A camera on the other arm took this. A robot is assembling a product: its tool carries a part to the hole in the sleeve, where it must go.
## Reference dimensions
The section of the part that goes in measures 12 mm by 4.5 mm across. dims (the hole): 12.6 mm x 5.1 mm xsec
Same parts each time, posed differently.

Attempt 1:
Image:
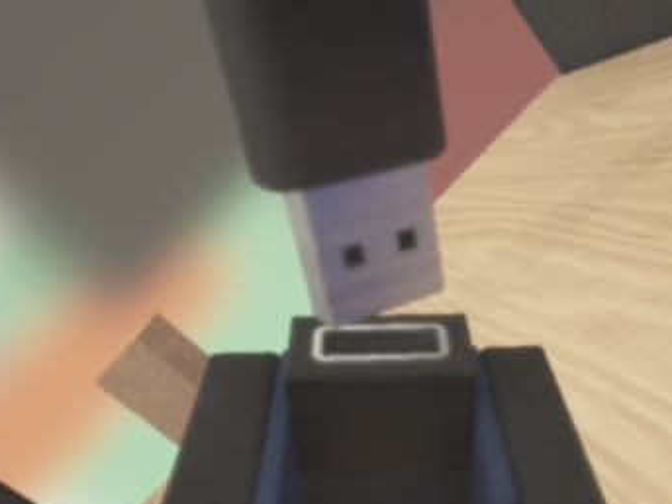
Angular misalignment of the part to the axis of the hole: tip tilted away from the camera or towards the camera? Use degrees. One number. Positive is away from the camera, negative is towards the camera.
-10.2
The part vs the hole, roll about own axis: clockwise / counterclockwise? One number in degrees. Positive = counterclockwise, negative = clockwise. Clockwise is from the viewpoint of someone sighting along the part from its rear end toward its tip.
28.3
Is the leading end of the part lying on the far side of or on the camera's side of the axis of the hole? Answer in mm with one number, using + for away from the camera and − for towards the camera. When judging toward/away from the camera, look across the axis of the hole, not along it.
-5
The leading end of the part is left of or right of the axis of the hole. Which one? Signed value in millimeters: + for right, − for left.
0

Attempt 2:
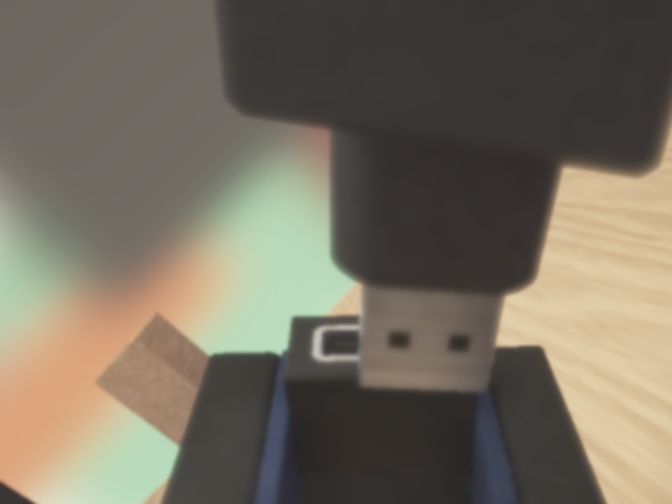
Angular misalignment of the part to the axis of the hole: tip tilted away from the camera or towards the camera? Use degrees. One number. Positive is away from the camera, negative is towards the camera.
4.6
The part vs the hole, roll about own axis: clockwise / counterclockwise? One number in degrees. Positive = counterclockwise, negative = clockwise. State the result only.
-0.7
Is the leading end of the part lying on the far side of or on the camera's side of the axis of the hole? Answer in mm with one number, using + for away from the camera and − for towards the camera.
-9
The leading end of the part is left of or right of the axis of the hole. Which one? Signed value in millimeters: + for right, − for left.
4

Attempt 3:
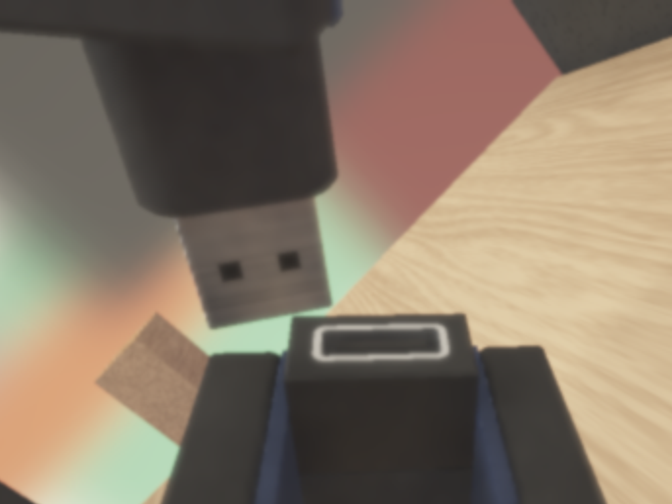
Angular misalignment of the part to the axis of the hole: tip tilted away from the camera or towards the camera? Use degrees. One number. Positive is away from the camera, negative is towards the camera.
1.3
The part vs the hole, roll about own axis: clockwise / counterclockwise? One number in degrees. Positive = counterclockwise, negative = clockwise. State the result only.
13.6
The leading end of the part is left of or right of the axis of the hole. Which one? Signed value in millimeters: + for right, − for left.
-11

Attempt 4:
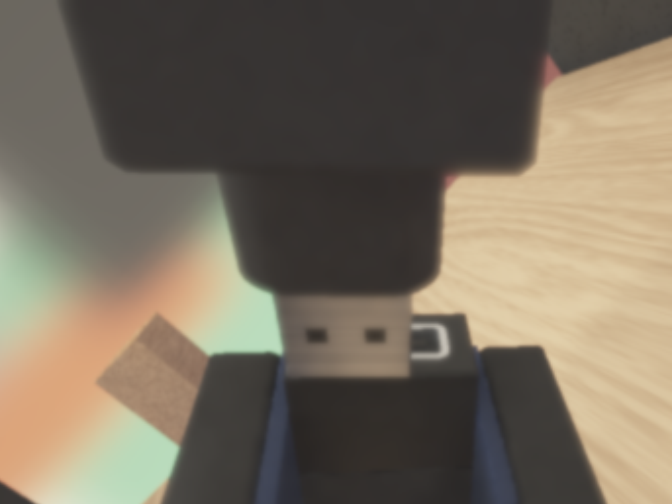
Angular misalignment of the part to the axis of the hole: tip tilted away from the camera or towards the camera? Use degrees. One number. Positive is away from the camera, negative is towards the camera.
11.8
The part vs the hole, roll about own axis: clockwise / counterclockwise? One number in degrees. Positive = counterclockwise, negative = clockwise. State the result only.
-1.0
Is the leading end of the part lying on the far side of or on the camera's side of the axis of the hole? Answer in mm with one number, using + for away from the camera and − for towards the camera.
-4
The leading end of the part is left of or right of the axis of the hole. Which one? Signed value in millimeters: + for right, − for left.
-3

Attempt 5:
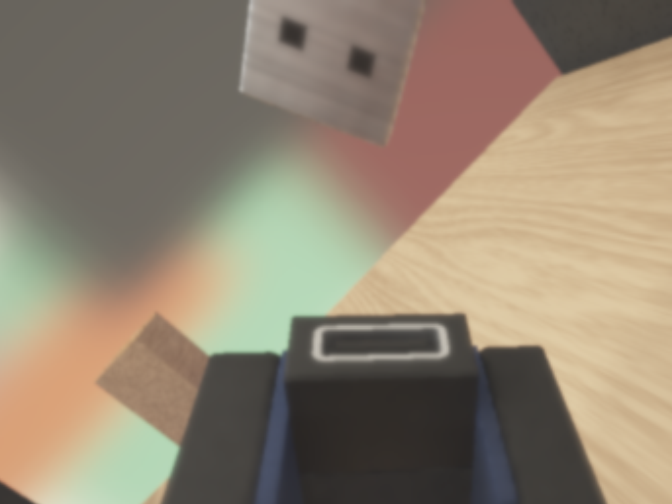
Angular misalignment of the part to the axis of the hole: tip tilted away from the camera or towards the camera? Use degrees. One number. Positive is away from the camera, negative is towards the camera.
5.1
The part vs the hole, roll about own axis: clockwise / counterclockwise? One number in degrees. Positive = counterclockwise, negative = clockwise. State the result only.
-9.8
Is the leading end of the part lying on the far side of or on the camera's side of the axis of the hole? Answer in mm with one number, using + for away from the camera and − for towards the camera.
0
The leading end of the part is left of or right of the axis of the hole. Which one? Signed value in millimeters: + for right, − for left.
-4

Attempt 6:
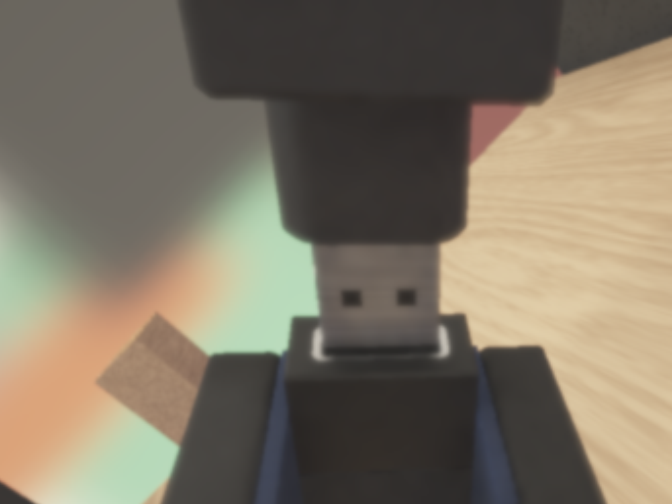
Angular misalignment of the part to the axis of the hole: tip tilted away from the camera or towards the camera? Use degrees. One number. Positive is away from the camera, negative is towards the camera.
0.0
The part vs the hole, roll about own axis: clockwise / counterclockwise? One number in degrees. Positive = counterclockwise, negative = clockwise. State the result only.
0.0
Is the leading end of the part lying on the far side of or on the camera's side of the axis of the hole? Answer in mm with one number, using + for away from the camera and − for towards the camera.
0
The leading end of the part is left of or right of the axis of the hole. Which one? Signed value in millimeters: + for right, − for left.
0

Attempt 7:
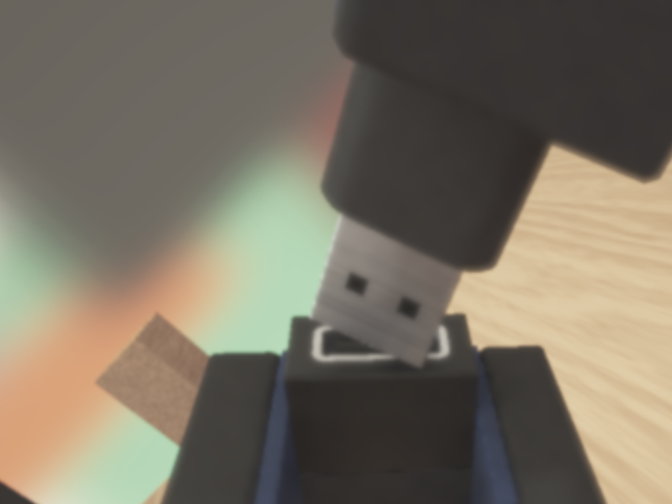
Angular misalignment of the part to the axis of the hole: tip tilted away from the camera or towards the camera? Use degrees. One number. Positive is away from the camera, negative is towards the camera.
0.0
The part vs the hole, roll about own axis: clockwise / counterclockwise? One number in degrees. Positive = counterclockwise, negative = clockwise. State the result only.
-17.1
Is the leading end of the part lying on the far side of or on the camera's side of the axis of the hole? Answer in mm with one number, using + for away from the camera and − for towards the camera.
-2
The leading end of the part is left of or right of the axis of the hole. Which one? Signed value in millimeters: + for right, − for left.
-1

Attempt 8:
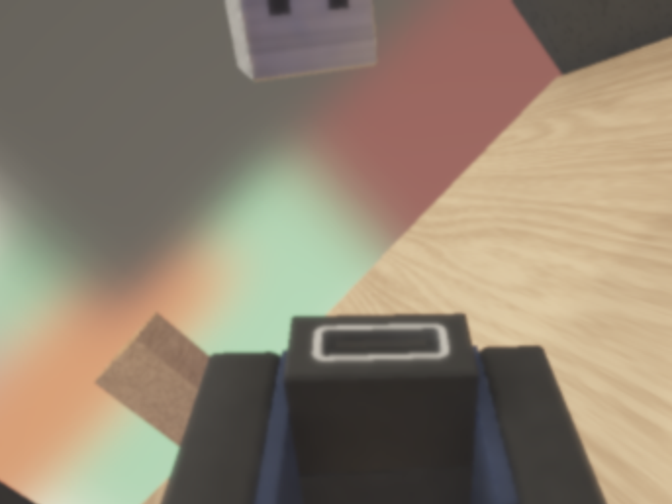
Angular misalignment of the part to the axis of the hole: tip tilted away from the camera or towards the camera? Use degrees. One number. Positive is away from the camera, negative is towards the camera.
0.9
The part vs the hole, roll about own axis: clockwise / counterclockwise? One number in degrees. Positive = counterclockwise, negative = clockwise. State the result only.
22.9
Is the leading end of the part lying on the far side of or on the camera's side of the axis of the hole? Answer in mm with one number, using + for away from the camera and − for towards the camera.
10
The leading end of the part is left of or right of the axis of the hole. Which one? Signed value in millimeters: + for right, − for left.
-5
